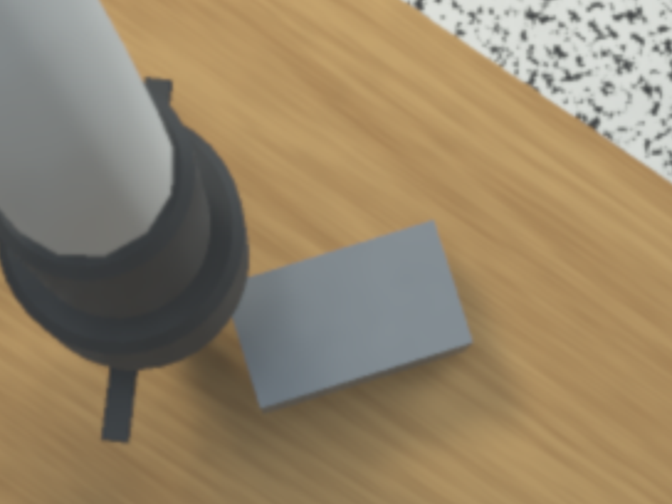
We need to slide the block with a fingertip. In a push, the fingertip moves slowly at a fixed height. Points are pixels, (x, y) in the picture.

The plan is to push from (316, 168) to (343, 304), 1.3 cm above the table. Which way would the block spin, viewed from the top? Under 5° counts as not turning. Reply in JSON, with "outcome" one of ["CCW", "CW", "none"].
{"outcome": "none"}

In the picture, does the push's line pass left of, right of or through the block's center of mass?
Through it
